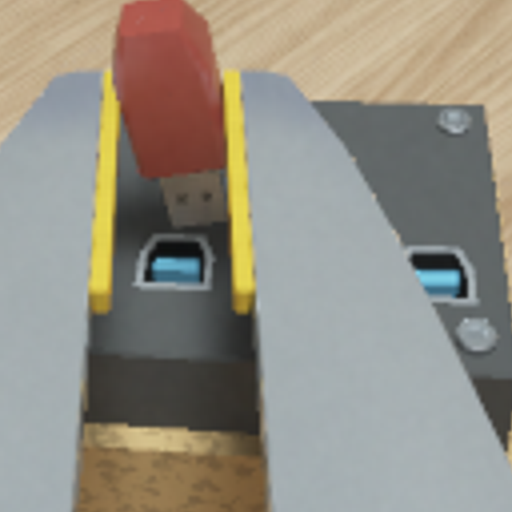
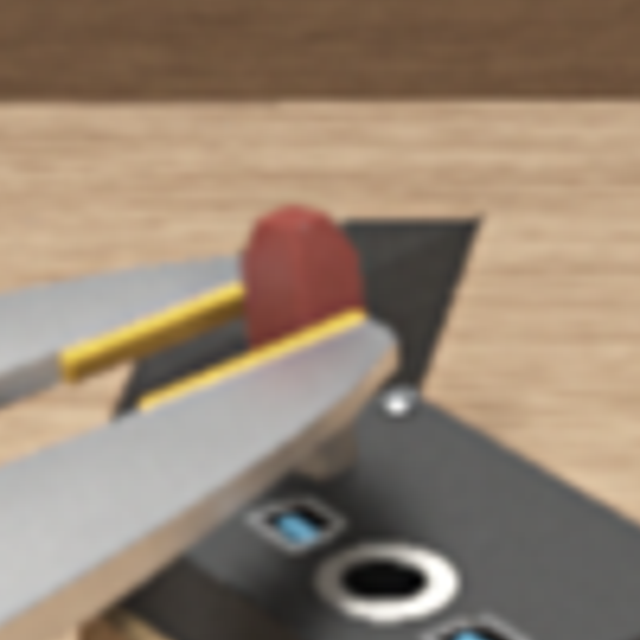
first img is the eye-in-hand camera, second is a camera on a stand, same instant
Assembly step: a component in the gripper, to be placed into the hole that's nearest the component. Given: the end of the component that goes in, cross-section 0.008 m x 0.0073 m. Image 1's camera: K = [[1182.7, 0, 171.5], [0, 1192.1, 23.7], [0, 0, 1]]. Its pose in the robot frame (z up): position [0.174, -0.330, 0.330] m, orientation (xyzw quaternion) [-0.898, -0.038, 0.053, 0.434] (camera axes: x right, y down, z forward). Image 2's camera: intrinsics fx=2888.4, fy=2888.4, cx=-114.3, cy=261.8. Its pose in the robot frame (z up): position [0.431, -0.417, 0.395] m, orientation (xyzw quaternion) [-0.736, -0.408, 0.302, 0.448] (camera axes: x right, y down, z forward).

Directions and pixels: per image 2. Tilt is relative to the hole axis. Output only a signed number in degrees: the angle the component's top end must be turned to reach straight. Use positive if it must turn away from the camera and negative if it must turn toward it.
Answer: -5
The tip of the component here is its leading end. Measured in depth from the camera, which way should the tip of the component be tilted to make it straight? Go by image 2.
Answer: Away from the camera
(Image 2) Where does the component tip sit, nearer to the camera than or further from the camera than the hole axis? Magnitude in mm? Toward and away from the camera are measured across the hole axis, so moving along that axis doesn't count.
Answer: 2 mm nearer
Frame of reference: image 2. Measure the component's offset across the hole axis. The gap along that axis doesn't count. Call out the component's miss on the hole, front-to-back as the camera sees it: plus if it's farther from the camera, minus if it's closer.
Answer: -2 mm
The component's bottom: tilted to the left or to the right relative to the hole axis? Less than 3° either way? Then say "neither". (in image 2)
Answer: right
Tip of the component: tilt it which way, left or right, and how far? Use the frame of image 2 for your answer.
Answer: 6° to the left
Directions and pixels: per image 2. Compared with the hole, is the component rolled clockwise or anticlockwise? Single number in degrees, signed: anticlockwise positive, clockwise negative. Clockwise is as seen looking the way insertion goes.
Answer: 7
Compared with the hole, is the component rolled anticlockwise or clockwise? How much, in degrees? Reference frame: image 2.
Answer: 7° anticlockwise
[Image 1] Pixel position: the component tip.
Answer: (201, 205)
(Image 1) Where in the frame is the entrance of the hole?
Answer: (175, 261)
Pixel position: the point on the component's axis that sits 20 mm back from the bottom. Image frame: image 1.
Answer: (174, 103)
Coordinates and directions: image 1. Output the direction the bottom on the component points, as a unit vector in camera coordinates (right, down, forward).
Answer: [0.19, 0.76, 0.62]
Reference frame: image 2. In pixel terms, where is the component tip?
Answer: (324, 463)
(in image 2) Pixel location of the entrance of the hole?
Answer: (298, 523)
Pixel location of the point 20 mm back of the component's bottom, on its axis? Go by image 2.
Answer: (306, 324)
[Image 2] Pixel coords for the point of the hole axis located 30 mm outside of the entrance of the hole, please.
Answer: (293, 324)
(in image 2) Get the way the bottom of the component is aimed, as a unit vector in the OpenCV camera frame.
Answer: [0.17, 0.93, 0.32]
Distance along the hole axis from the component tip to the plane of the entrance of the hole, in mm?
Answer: 10 mm
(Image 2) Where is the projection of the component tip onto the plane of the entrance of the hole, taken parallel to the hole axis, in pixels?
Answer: (325, 532)
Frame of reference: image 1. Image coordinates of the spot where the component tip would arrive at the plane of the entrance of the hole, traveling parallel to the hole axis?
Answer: (204, 254)
